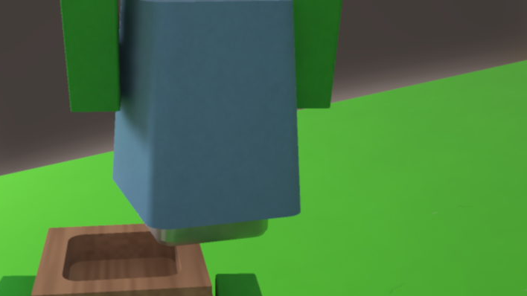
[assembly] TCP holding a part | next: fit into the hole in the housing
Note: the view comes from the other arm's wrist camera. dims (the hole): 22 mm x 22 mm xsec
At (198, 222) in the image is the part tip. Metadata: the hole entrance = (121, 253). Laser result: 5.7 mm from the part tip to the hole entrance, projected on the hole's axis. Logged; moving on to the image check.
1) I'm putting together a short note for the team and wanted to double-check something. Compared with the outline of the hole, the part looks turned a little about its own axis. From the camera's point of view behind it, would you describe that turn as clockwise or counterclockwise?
Counterclockwise

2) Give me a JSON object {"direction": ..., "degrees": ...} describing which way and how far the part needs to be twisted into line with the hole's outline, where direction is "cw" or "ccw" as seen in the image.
{"direction": "cw", "degrees": 12}

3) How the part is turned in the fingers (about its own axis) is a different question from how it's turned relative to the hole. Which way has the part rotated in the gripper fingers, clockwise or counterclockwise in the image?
Counterclockwise

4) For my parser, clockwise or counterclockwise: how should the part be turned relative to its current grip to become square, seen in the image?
clockwise

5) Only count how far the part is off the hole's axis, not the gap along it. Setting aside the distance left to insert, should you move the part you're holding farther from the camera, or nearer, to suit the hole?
Nearer

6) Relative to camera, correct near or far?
Near

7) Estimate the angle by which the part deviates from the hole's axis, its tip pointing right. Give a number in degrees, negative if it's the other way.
-1
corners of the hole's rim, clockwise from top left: (69, 235), (173, 230), (183, 275), (60, 281)
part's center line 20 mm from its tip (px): (199, 121)
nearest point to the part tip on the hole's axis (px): (120, 226)
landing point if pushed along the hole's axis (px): (199, 249)
